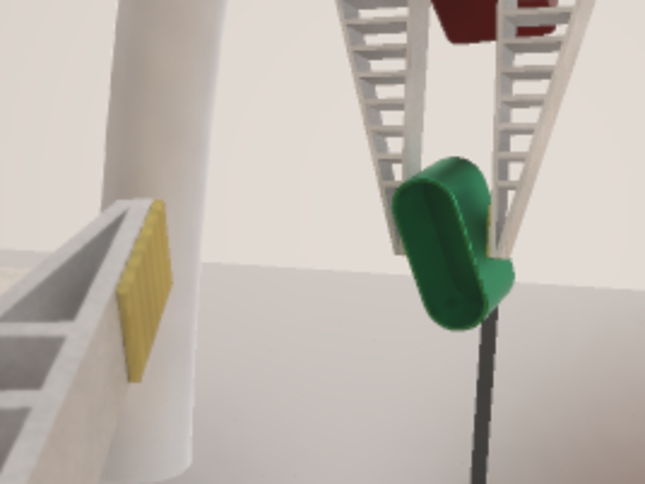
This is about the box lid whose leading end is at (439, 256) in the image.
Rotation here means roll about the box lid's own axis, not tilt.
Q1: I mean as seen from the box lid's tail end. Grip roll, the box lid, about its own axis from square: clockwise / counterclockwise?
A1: clockwise

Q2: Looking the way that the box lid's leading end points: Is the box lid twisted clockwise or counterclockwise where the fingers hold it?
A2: clockwise

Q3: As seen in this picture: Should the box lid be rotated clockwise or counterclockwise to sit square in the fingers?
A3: clockwise

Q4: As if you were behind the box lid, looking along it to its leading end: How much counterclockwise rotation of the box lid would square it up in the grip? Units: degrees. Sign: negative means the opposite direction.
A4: 13
